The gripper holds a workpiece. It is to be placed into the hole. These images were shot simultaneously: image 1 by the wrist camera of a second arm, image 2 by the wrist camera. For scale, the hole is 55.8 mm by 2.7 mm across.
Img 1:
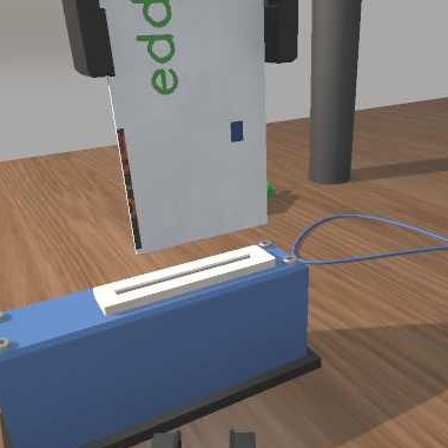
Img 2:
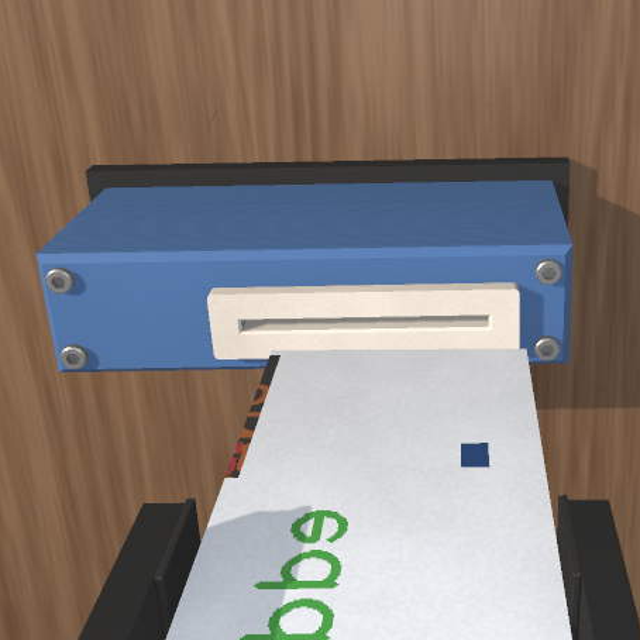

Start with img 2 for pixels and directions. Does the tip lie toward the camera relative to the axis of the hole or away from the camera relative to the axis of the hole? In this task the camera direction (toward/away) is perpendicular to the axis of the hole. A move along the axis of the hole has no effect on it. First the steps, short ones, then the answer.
Img 2: tip at [399, 350], hole at [365, 324]
Img 1: tip at [205, 238], hole at [188, 272]
Let g be the gap along the axis, d the offset away from img 2's camera, and s the offset to the right in img 2
s ≈ 8.2 mm
In img 2 it looks 4.2 mm out along the axis: 0.47 g + 0.88 d - 0.04 s = 4.2
In img 1 it looks 12.2 mm out along the axis: 0.89 g - 0.44 d + 0.08 s = 12.2
Solving: g = 12.3 mm, d = -1.4 mm
Answer: Toward

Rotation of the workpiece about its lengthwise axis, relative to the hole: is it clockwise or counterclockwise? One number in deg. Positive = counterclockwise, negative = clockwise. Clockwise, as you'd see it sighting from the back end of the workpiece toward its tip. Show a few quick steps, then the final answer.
Across its tip, its midline runs from [278, 351] to [519, 350]
Matched to the hole, that would run from [278, 353] to [519, 348]
So it's rolled about 1° clockwise
Answer: -1
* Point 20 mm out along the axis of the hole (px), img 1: [183, 223]
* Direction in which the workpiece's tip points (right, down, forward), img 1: [0.04, 0.88, 0.48]
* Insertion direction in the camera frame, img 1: [0.04, 0.88, 0.48]
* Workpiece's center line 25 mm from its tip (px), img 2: [392, 417]
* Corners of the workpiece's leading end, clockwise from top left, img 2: [278, 349], [519, 348], [519, 351], [278, 353]
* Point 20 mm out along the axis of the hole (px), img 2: [356, 370]
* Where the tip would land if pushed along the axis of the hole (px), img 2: [402, 324]
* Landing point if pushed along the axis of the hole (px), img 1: [208, 267]

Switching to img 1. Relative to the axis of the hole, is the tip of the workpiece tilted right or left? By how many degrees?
0°

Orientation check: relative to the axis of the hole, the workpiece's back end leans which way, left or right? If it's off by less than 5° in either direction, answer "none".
none

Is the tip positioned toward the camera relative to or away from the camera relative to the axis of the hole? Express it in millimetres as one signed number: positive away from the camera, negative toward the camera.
3.2

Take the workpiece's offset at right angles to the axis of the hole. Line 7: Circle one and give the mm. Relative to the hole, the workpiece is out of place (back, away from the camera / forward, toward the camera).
Back, away from the camera, 3.2 mm
